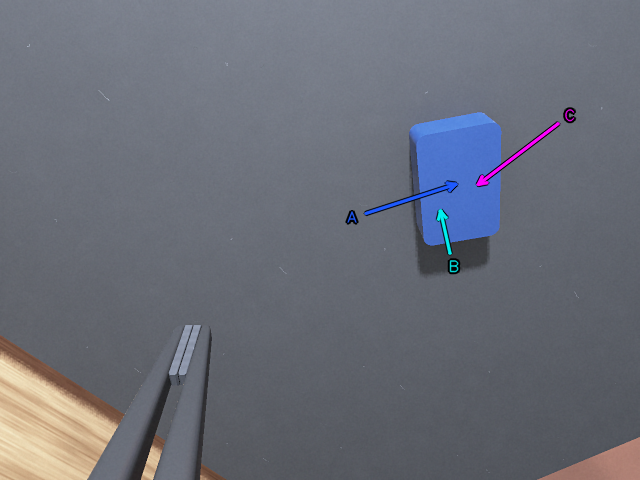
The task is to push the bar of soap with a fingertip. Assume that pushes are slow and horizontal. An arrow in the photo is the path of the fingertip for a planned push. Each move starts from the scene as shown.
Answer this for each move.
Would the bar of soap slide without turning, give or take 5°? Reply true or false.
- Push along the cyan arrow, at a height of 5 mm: false
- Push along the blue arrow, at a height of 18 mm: true
